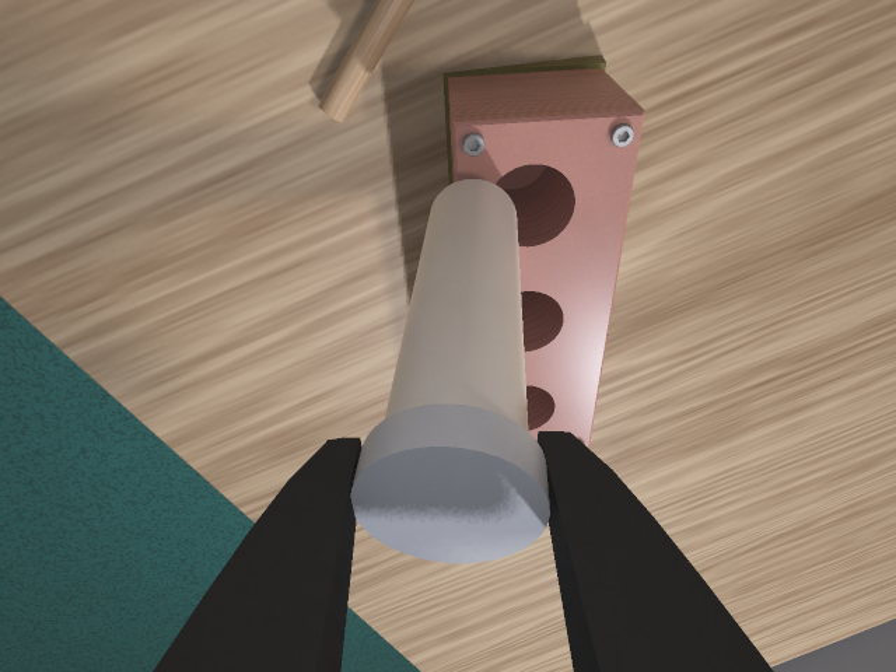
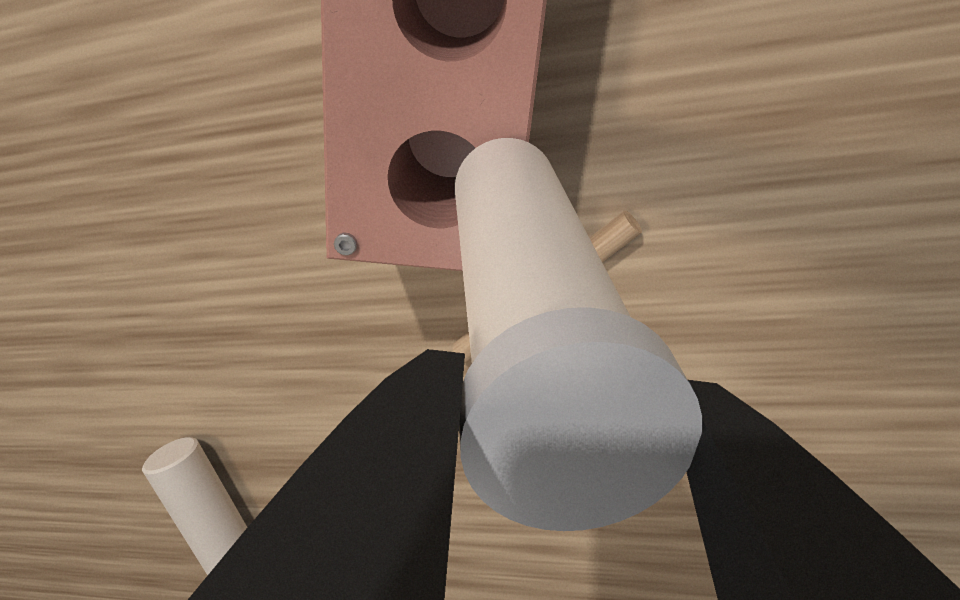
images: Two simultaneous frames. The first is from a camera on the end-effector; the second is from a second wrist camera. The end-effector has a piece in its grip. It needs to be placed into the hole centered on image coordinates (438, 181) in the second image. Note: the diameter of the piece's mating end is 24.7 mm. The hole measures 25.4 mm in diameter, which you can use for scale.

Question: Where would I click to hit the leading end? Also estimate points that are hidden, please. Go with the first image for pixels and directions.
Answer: (473, 219)

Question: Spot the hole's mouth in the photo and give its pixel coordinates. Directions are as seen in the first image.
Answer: (530, 207)

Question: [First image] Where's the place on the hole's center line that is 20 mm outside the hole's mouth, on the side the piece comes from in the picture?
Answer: (541, 241)

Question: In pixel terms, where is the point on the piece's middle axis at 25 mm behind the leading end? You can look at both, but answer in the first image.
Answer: (469, 265)

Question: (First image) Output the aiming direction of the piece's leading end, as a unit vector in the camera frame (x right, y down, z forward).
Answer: [0.07, -0.63, 0.78]

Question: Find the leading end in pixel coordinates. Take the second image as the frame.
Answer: (504, 186)

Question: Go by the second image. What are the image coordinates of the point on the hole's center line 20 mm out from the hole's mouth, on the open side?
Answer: (430, 209)

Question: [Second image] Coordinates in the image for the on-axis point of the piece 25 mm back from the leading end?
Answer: (516, 225)

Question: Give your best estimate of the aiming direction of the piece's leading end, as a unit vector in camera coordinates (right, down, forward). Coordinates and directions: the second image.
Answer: [-0.07, -0.48, 0.87]

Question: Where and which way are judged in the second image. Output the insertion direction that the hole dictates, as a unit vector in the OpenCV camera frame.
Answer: [0.03, -0.48, 0.88]

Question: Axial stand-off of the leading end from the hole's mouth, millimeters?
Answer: 3 mm

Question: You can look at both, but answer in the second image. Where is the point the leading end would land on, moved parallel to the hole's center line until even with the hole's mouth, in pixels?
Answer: (504, 182)

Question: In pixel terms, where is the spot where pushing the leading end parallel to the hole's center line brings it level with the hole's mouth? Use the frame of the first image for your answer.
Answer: (472, 214)

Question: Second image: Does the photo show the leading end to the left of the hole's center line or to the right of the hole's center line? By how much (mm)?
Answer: 17 mm right

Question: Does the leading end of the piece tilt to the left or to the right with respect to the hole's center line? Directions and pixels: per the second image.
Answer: Left

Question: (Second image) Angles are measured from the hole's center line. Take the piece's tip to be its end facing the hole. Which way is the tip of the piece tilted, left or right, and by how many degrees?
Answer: Left, 5.5 degrees
